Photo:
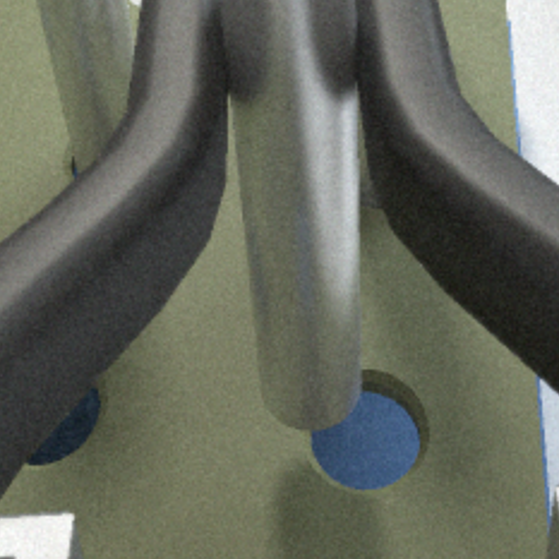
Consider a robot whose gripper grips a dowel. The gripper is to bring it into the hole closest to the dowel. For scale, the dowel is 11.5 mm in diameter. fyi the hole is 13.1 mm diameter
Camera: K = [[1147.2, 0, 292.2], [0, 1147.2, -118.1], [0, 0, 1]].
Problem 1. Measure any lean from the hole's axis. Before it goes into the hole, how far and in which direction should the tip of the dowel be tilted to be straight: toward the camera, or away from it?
2° away from the camera
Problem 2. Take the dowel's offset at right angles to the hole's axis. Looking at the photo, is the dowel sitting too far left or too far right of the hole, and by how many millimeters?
Too far left, 6.0 mm
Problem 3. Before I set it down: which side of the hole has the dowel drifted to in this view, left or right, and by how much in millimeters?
Left, 6.0 millimeters
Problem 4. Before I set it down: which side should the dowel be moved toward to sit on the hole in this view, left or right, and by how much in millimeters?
Right, 6.0 millimeters
